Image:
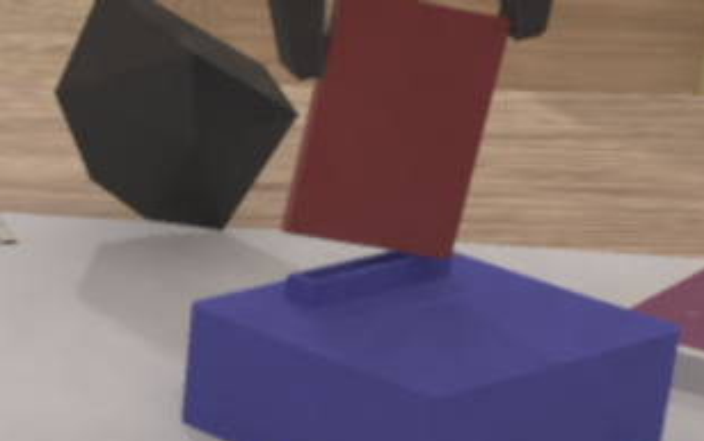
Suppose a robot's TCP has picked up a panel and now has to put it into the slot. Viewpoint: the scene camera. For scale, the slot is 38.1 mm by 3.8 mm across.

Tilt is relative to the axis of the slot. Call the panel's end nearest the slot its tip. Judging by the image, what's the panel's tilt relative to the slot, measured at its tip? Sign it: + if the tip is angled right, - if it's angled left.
-7°

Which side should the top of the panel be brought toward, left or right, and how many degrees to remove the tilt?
Left, 7°

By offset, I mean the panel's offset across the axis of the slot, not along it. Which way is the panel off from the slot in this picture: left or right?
left

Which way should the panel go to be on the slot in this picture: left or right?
right

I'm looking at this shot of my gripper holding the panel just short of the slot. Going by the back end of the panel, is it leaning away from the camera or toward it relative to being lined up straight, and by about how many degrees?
Away from the camera, 11°
